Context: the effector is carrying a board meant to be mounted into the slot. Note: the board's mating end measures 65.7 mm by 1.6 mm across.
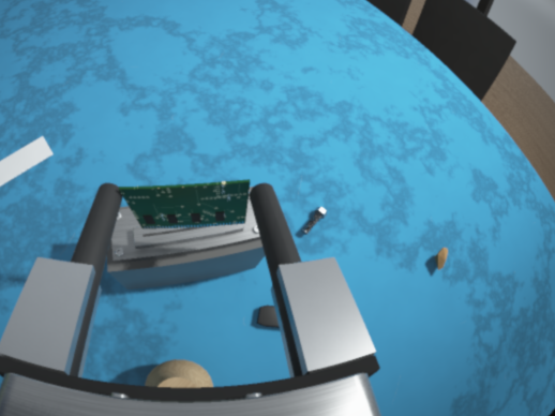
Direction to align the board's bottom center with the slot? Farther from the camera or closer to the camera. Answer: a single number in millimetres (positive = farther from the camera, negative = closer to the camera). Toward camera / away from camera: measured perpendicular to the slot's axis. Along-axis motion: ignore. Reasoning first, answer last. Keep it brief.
Bottom at (193, 226), slot at (188, 229)
Gap along the axis ≈ 22.9 mm
Pushed straight in, it lands at (192, 238)
Its miss has a component of 9.1 px closer to the camera
Scale that way ≈ 1.29 px/mm
Offset = 9.1 / 1.29 = 7.1 mm
Answer: +7.1
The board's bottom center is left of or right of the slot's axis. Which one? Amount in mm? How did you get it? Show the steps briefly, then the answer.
Bottom at (193, 226), slot at (188, 229)
Gap along the axis ≈ 22.9 mm
Pushed straight in, it lands at (192, 238)
Its miss has a component of 4.3 px right
Scale that way ≈ 1.42 px/mm
Offset = 4.3 / 1.42 = 3.0 mm
Answer: right, 3.0 mm
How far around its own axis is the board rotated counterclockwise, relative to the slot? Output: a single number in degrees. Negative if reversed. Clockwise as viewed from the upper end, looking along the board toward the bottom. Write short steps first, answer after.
Across its bottom, its midline runs from (144, 227) to (243, 222)
Matched to the slot, that would run from (144, 235) to (241, 215)
So it's rolled about 10° clockwise
Answer: -10
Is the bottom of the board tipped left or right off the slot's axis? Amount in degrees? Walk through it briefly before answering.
Bottom at (193, 226)
50 mm back along its center line: (183, 187)
If it were straight, that would be at (193, 189)
The difference has a component of 10.6 px left
At about 2.03 px/mm, that's 10.6 / 2.03 = 5.2 mm
Its upper end leans asin(5.2 / 50) = 6° that way, so its bottom points right
Answer: right, 6°
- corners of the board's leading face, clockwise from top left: (144, 226), (243, 221), (243, 223), (144, 228)
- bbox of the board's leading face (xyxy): [144, 221, 243, 228]
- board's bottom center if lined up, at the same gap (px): (188, 216)
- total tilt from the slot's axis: 6°
